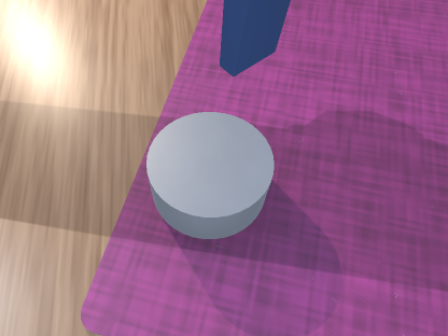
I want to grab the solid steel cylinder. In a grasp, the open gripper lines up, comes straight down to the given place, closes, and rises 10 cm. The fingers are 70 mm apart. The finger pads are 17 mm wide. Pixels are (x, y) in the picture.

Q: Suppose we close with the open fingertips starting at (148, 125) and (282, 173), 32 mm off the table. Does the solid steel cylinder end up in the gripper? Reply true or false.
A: false
